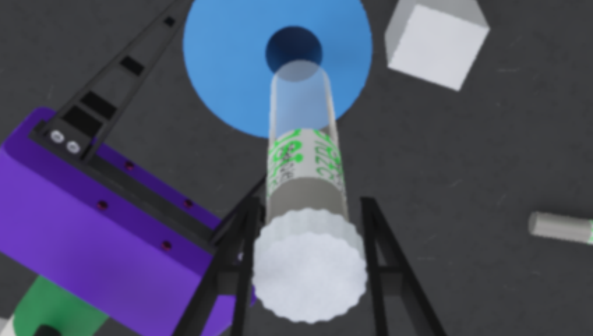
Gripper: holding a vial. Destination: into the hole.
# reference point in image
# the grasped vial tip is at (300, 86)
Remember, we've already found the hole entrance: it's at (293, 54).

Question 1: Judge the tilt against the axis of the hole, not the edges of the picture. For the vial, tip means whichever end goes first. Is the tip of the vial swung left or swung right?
It's swung left.

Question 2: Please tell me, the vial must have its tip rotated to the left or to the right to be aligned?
To the right.

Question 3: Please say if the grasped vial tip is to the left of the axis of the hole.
no

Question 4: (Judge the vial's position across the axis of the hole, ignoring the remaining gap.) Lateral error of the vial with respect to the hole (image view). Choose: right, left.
Right

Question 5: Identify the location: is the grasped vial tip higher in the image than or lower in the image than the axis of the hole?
lower

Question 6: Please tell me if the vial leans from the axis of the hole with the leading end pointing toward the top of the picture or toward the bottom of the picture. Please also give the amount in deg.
up, 9°

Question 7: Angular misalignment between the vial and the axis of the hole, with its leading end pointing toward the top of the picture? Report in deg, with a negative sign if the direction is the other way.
9
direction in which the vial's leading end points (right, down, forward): [-0.03, -0.48, 0.87]

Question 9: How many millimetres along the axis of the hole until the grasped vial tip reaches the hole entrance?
Can't tell exactly when looking along the axis: probably 18 to 43 mm. A side view would settle it.
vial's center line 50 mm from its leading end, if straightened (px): (298, 141)
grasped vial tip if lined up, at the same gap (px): (292, 71)
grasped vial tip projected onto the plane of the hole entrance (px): (301, 67)
